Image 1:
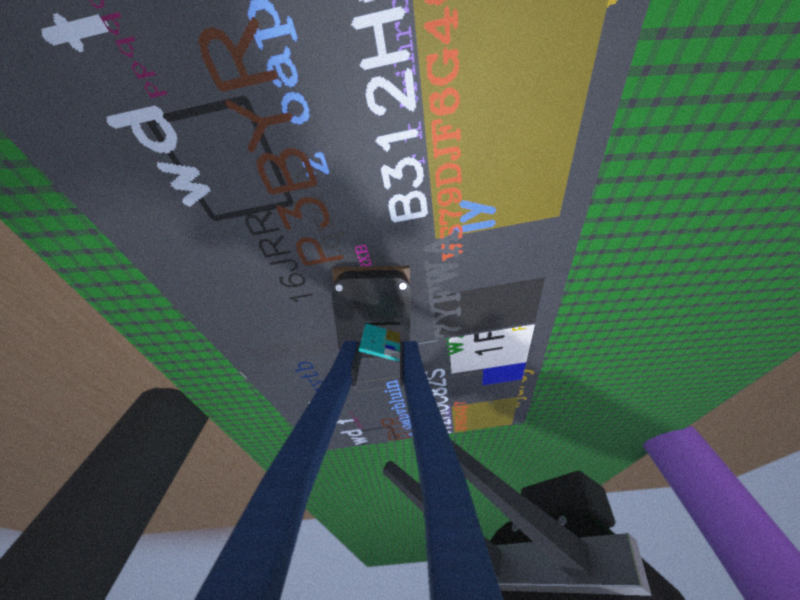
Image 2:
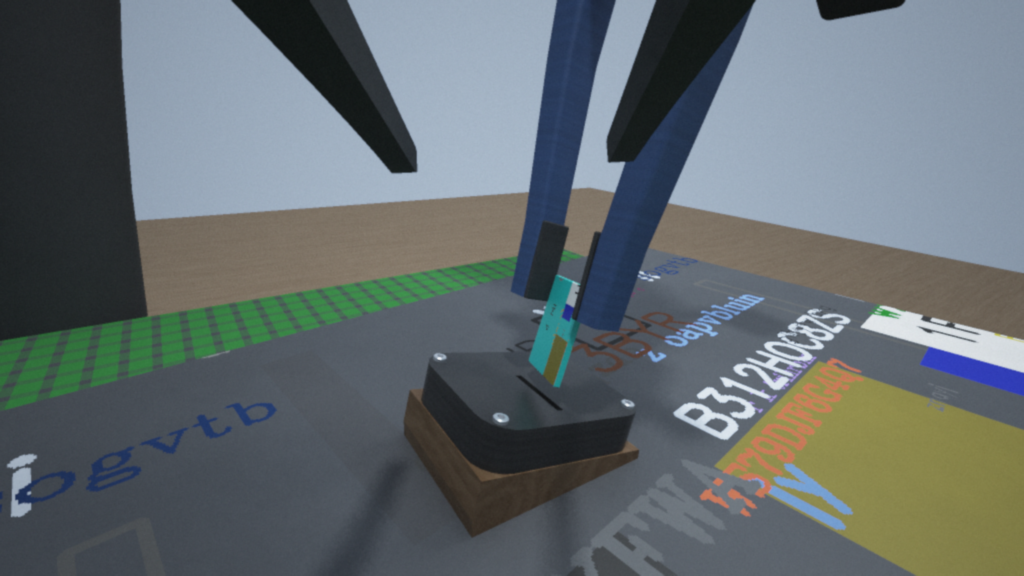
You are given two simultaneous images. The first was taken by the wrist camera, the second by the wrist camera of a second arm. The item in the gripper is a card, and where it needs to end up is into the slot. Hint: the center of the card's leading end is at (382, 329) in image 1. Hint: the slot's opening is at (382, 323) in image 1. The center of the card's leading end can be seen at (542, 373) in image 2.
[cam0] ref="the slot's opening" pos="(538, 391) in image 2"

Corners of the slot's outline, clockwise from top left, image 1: (364, 322), (399, 321), (399, 324), (364, 325)
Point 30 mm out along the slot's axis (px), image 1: (382, 351)
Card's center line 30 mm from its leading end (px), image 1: (379, 353)
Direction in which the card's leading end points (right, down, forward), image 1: [-0.01, -0.36, 0.93]
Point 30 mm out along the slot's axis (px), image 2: (560, 307)
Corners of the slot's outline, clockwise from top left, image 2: (515, 375), (520, 375), (563, 410), (557, 410)
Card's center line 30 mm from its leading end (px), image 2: (570, 287)
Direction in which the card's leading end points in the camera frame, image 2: [-0.30, 0.95, 0.10]
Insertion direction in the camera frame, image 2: [-0.23, 0.95, 0.21]
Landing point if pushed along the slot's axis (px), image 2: (537, 391)
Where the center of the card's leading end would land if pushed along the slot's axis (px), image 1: (382, 323)

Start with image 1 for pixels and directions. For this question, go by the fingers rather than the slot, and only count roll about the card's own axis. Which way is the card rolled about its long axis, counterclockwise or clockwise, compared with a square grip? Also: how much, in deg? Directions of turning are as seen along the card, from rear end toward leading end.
Clockwise, 18°

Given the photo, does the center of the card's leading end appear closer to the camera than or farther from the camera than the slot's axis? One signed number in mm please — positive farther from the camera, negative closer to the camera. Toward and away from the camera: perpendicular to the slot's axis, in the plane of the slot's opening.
0.1

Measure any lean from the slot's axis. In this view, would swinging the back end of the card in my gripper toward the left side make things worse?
Yes

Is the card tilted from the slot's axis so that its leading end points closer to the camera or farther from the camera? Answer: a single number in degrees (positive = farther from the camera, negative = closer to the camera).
7

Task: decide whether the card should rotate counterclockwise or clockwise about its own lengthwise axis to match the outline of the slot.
Counterclockwise

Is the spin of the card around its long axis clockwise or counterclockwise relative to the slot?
Clockwise
